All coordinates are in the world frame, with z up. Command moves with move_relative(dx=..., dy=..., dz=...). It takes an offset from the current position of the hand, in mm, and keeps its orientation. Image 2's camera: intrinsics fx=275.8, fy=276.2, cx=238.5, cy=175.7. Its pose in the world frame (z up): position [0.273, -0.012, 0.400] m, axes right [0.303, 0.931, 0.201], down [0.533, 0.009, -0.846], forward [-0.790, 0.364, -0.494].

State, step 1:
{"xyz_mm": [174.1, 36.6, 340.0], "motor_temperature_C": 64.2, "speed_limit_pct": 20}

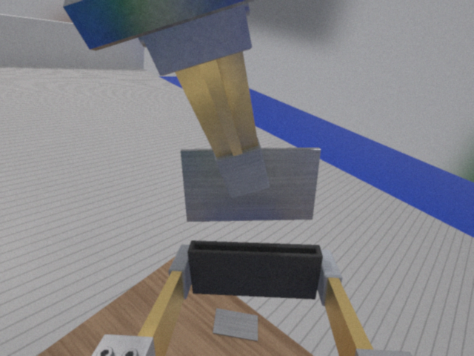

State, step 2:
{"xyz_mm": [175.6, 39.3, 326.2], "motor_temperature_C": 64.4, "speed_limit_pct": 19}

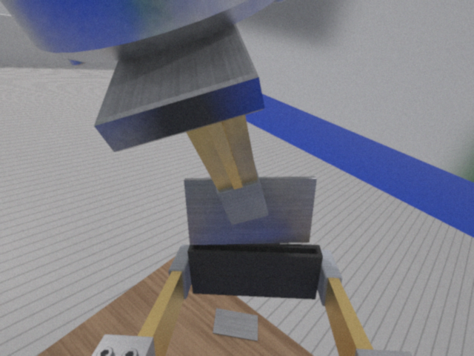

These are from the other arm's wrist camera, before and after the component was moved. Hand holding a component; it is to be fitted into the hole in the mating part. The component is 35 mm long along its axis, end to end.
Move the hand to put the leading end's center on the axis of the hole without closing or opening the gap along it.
move_relative(dx=2.5, dy=1.5, dz=0.6)
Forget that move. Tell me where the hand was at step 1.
[174.1, 36.6, 340.0]
